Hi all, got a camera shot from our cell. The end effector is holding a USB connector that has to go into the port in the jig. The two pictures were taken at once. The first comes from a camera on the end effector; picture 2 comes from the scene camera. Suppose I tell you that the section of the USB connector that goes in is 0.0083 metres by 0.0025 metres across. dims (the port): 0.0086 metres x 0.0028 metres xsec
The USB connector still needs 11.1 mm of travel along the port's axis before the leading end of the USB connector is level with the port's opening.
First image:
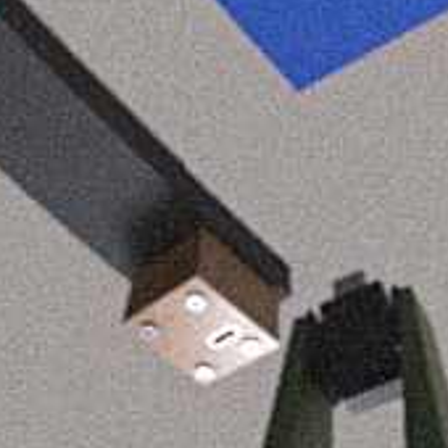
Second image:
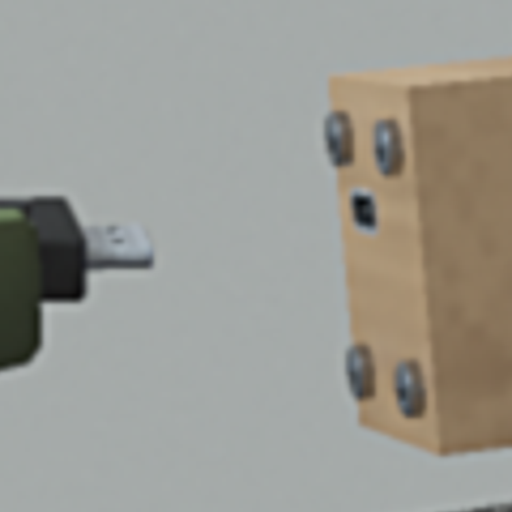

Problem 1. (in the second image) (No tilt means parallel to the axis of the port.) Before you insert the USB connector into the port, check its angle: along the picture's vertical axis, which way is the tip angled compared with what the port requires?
Down
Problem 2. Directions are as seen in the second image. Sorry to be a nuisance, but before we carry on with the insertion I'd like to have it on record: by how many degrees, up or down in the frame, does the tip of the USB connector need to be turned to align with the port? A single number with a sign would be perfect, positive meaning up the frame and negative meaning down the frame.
+4°
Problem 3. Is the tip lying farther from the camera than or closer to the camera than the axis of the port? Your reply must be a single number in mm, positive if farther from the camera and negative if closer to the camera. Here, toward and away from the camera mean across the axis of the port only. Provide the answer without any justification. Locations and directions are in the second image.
+43.8
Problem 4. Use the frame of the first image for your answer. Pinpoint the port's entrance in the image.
[224, 336]
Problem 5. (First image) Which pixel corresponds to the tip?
[348, 277]
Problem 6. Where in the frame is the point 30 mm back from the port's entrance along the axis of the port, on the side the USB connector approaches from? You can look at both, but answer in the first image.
[217, 427]
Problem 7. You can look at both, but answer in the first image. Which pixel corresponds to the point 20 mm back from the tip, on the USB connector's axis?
[364, 342]
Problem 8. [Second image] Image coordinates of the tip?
[148, 246]
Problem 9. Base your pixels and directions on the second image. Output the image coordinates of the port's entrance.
[364, 211]
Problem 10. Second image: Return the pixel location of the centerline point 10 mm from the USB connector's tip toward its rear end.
[46, 249]
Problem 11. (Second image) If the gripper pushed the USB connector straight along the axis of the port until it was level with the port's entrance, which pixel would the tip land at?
[259, 233]
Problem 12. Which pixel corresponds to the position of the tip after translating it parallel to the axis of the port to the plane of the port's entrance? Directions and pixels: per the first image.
[344, 247]
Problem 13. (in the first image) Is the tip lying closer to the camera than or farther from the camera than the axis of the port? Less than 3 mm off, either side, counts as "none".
closer
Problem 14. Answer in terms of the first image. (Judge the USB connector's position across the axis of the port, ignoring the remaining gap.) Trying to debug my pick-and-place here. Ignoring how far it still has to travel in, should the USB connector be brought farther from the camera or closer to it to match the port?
Farther
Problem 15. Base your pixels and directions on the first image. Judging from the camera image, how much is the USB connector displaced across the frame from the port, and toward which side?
30.6 mm toward the right
